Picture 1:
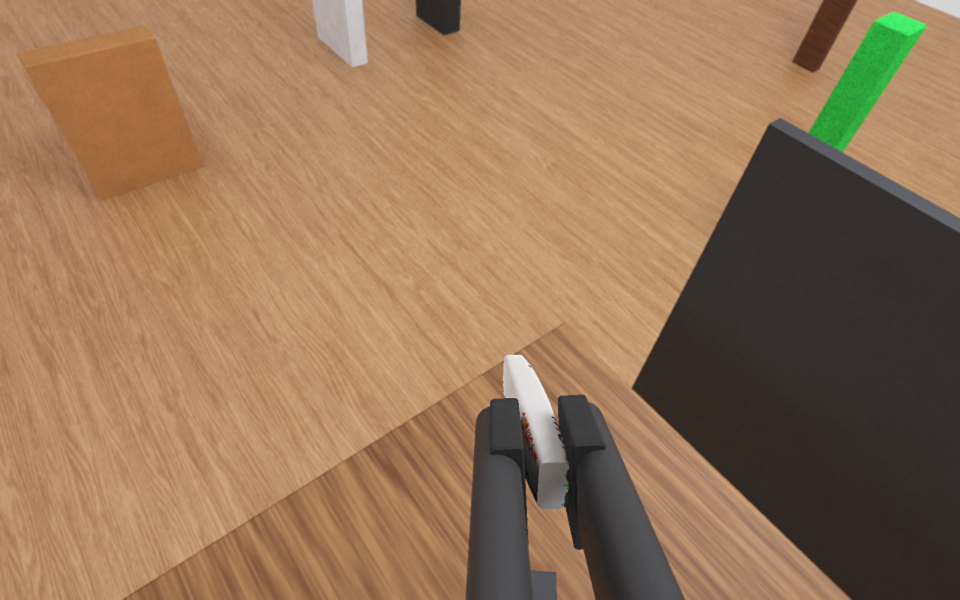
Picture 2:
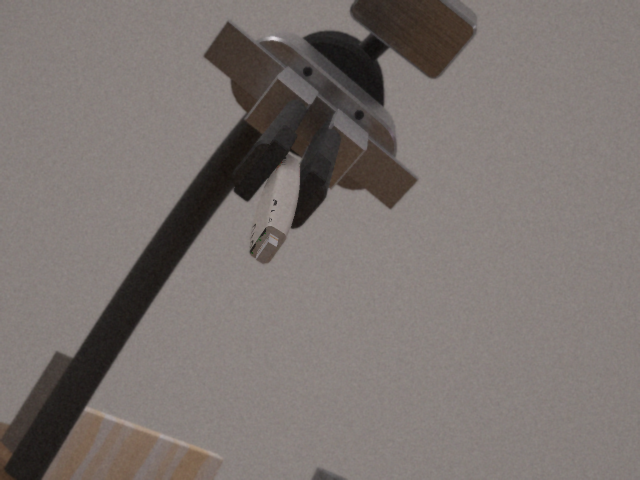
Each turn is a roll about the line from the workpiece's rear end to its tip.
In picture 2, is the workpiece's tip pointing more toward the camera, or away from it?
Toward

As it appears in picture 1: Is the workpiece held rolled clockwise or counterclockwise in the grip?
Clockwise
